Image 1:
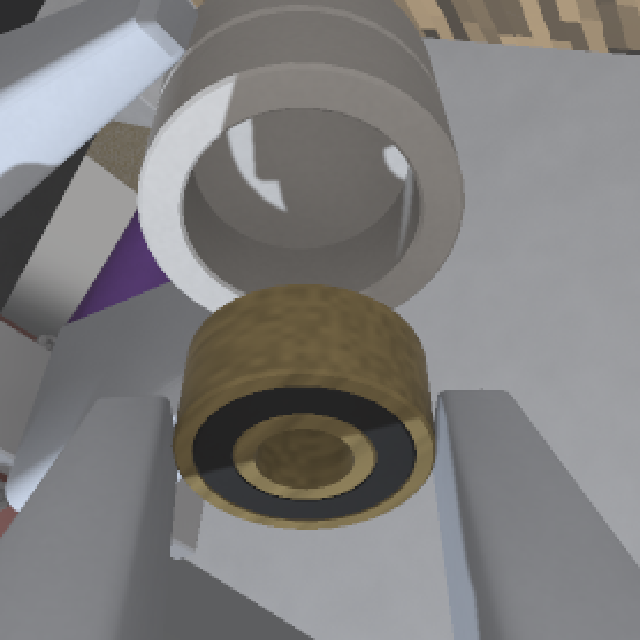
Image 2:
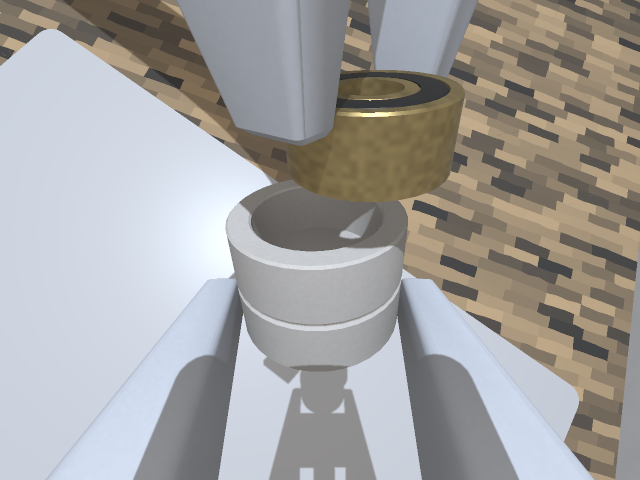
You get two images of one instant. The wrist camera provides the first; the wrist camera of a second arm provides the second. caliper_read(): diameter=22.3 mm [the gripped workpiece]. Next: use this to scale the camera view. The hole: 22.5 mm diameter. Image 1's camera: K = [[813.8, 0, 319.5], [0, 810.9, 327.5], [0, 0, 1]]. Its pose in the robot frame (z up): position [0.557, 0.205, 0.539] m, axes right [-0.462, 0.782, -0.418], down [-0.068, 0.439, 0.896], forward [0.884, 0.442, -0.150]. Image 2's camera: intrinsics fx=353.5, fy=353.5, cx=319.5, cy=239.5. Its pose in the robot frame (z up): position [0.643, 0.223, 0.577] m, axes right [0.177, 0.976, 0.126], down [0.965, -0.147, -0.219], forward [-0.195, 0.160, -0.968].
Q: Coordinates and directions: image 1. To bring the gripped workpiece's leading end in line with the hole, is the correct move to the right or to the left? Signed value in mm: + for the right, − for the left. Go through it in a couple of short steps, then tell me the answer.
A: Leading end at (306, 373), hole at (302, 218)
Gap along the axis ≈ 11.0 mm
Pushed straight in, it lands at (304, 296)
Its miss has a component of 1.2 px to the right
Scale that way ≈ 10.11 px/mm
Offset = 1.2 / 10.11 = 0.1 mm
Answer: -0.1
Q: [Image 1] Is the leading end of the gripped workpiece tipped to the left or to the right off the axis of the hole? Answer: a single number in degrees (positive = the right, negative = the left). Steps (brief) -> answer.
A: Leading end at (306, 373)
10 mm back along its center line: (304, 460)
If it were straight, that would be at (308, 459)
The difference has a component of 4.0 px to the left
At about 11.86 px/mm, that's 4.0 / 11.86 = 0.3 mm
Its tail end leans asin(0.3 / 10) = 2° that way, so its leading end points to the right
Answer: +2
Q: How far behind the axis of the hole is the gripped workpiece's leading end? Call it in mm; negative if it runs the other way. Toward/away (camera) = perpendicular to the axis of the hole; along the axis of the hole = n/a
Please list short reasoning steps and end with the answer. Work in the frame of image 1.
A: Image 1: leading end at (306, 373), hole at (302, 218)
Image 2: leading end at (367, 162), hole at (316, 212)
Let g be the gap along the axis, d the offset away from image 1's camera, and s the offset to the right in image 1
s ≈ 0.1 mm
In image 1 it looks 14.3 mm out along the axis: 0.58 g + 0.81 d = 14.3
In image 2 it looks 6.6 mm out along the axis: 0.87 g - 0.32 d + 0.37 s = 6.6
Solving: g = 11.1 mm, d = 9.7 mm
Answer: +9.7
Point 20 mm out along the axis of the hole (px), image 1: (305, 370)
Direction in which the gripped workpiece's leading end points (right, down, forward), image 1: [0.01, -0.70, 0.72]
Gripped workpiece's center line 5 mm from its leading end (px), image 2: (368, 127)
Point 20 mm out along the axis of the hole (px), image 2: (310, 87)
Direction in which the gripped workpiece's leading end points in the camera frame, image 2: [0.04, 0.81, 0.58]
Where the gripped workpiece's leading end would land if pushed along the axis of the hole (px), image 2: (364, 229)
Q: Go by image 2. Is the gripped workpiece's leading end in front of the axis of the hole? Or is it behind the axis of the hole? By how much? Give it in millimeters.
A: In front, 5.7 mm
